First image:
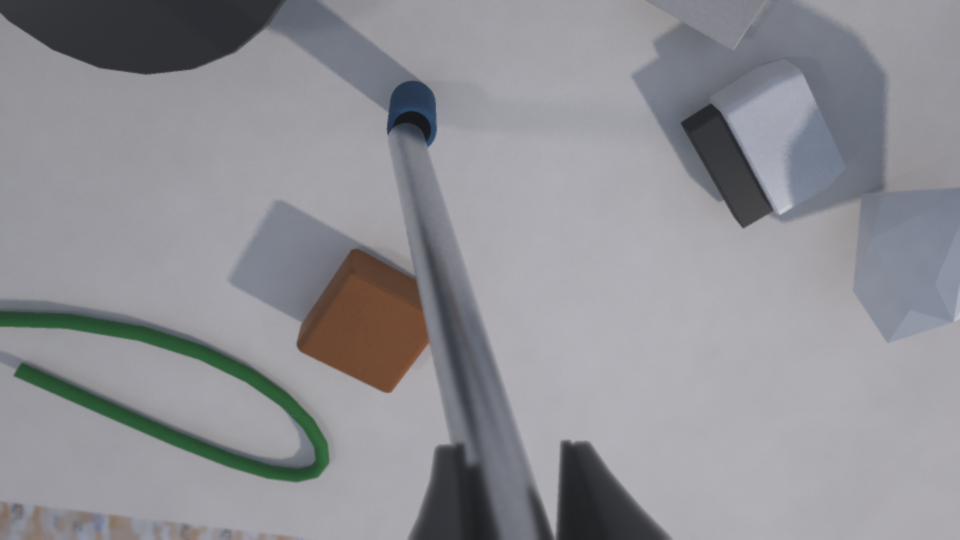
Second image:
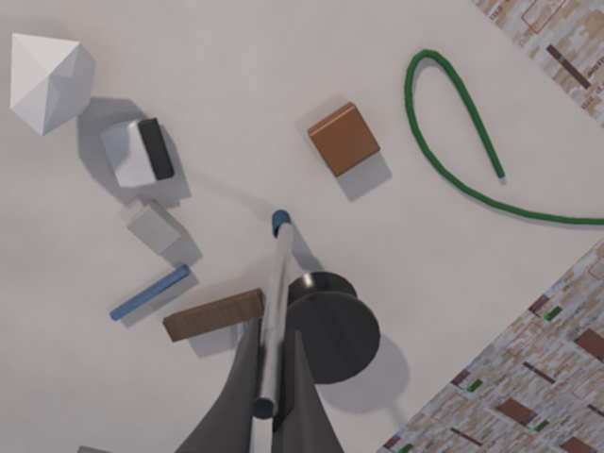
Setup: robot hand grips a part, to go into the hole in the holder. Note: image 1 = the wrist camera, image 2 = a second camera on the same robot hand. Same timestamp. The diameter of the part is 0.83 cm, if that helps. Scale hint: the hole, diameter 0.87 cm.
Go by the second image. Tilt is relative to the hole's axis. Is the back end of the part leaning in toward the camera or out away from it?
toward
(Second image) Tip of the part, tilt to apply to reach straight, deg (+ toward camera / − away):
4°
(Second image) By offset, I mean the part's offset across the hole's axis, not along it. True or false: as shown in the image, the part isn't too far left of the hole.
True
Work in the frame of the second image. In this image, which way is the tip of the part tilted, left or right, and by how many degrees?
Right, 5 degrees
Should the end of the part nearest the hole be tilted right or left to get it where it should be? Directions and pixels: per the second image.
left
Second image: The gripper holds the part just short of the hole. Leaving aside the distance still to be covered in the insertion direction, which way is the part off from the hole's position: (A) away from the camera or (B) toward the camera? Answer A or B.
B
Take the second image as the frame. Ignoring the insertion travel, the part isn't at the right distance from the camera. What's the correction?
Move it farther from the camera.
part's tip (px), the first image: (406, 140)
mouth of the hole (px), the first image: (411, 129)
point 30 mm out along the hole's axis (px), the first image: (409, 180)
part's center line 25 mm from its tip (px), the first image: (418, 185)
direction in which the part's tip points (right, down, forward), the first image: [-0.18, -0.50, 0.85]
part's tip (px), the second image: (286, 229)
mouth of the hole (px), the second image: (282, 232)
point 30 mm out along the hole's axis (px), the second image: (284, 257)
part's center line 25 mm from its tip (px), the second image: (283, 247)
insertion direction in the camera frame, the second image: [-0.07, -0.40, 0.92]
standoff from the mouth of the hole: 0.6 mm
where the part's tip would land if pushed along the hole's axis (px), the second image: (285, 229)
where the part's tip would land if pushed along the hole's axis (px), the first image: (406, 139)
